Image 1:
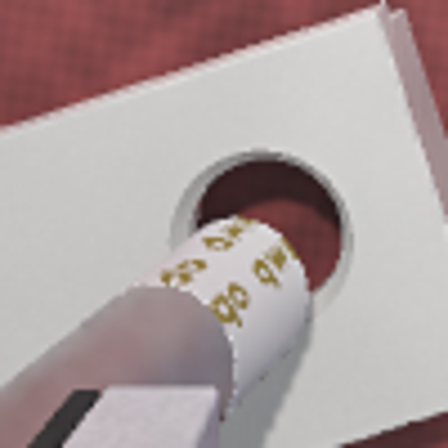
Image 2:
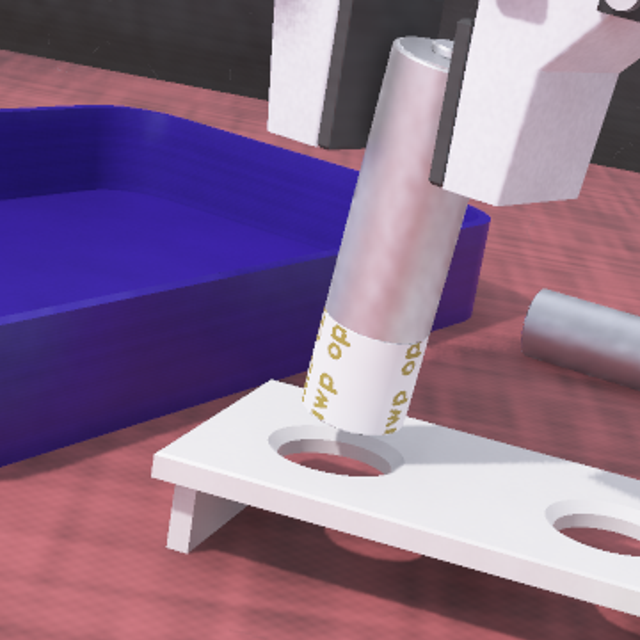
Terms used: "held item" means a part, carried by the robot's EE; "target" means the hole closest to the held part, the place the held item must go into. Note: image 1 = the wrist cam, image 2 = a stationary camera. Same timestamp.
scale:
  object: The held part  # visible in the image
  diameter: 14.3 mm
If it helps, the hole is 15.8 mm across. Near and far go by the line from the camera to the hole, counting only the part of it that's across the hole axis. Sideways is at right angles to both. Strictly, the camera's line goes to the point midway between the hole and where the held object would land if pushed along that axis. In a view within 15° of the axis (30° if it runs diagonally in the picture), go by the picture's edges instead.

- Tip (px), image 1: x=240, y=291
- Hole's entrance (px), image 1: x=261, y=243
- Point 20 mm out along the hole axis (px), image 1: x=177, y=358
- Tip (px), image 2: x=352, y=411
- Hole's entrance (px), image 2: x=336, y=450
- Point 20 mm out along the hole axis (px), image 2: x=361, y=309
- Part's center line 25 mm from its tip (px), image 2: x=398, y=242
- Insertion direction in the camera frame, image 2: [-0.20, 0.91, 0.36]
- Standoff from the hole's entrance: 5.3 mm
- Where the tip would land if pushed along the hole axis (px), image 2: x=346, y=447
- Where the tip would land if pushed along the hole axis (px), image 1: x=260, y=263
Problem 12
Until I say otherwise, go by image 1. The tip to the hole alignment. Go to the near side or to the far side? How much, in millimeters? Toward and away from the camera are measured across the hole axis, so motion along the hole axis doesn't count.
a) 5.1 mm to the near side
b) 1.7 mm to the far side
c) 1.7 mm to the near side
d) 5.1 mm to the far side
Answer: c
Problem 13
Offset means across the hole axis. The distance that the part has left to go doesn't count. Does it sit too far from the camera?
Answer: Yes.
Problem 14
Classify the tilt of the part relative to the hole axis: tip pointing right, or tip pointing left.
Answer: Right
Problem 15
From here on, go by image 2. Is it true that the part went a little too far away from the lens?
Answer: Yes
